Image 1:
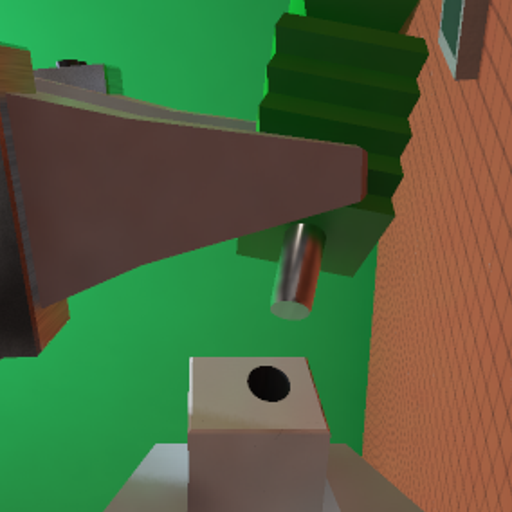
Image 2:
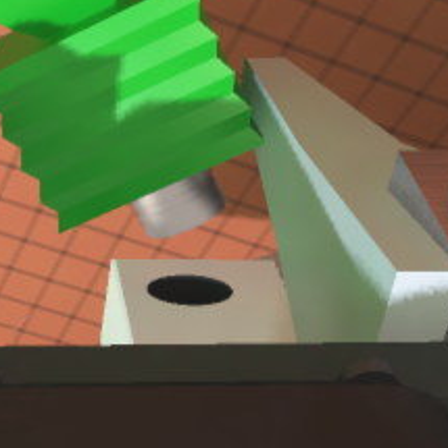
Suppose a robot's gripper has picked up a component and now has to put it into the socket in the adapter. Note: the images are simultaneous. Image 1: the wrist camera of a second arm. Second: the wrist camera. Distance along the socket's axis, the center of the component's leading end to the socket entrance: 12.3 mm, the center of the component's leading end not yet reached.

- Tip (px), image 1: (289, 311)
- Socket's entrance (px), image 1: (268, 382)
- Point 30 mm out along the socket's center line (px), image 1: (279, 201)
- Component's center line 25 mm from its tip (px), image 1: (320, 162)
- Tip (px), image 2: (187, 219)
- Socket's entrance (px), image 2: (189, 289)
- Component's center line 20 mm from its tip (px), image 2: (133, 117)
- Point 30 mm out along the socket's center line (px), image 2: (220, 137)
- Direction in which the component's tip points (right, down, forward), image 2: [0.46, 0.84, 0.29]
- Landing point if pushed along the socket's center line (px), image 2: (176, 277)
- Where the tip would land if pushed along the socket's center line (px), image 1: (285, 378)
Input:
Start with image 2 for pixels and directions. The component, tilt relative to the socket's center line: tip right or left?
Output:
Right
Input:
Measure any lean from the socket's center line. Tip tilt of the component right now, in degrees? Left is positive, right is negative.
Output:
-33.3°
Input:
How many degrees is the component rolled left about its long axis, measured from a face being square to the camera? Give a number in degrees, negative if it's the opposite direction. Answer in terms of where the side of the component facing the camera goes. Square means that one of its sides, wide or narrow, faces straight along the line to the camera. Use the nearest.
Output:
7.3
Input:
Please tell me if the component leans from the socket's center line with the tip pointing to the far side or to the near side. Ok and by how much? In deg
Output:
Near side, 1.2°
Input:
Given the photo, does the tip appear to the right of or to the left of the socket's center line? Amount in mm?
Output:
Left, 3 mm
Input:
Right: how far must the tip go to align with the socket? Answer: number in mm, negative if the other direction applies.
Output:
3
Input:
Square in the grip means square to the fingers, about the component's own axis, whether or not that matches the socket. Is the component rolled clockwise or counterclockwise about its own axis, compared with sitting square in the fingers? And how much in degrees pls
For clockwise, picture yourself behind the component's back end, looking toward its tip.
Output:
Clockwise, 2.5°
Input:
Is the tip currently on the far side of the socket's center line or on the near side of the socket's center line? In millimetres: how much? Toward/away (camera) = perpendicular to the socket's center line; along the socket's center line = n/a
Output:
Far side, 2 mm
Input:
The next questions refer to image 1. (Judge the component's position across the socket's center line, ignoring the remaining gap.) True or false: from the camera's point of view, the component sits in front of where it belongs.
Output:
False
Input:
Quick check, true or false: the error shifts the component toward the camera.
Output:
False
